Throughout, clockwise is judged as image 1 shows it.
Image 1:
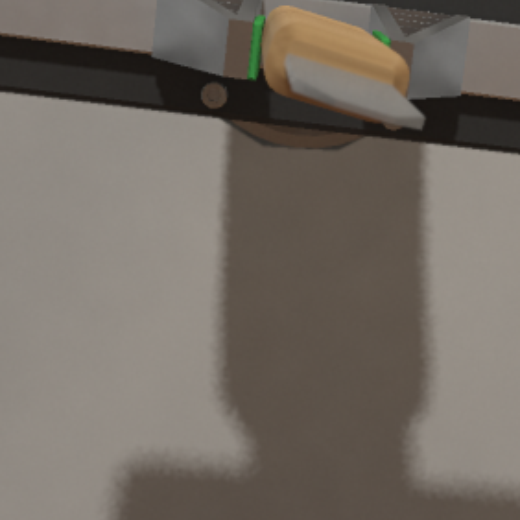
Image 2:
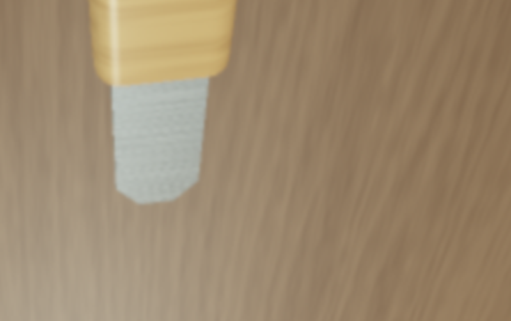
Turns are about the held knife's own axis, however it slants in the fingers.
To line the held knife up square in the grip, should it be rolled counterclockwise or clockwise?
Counterclockwise

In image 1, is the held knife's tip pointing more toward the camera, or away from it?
Toward

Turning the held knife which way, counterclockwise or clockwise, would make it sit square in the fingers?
Counterclockwise
